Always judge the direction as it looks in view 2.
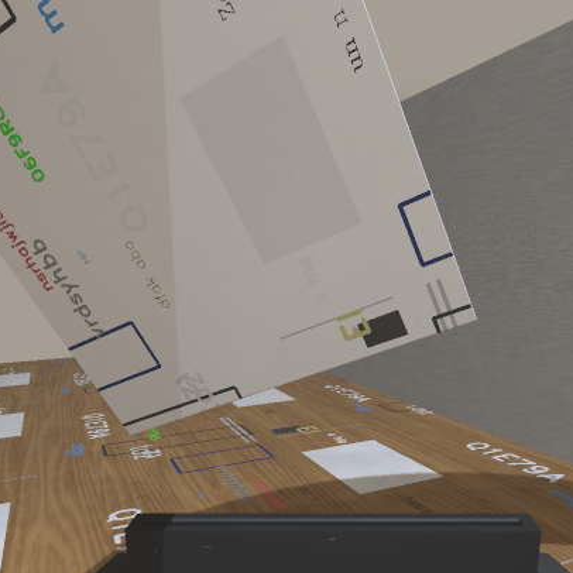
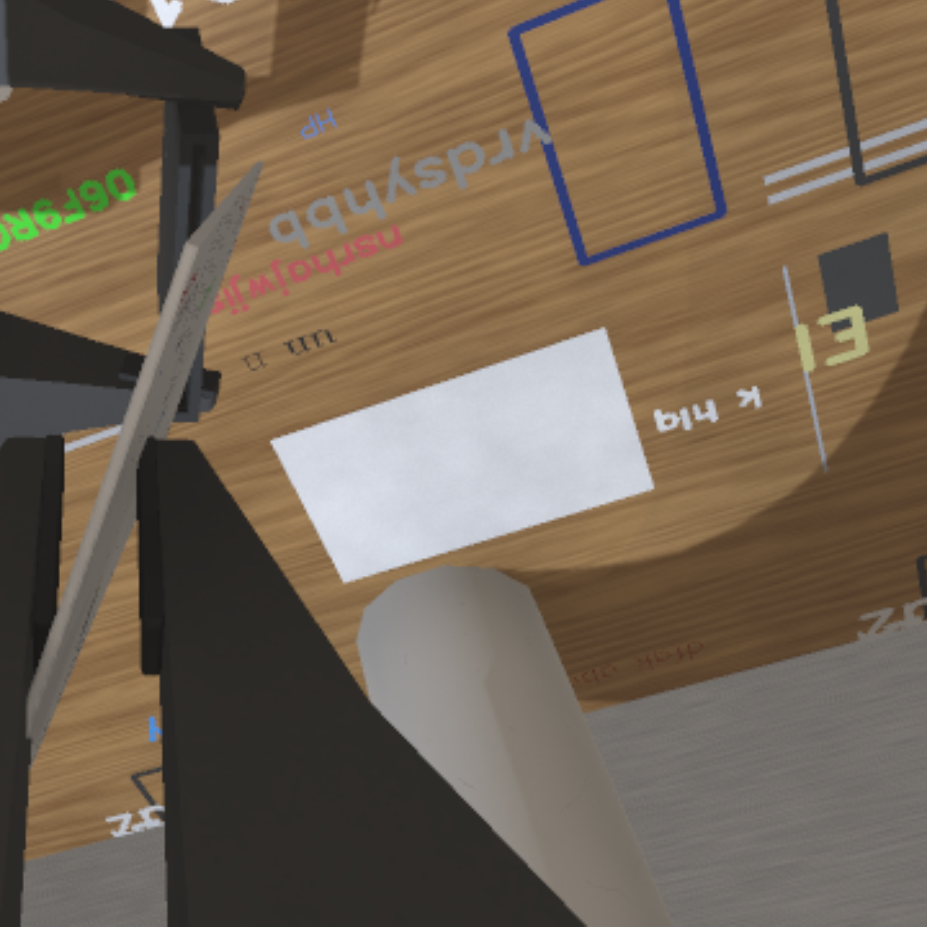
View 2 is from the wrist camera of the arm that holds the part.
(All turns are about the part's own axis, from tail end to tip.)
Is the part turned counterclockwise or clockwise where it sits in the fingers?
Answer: Clockwise
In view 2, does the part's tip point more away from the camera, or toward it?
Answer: Away
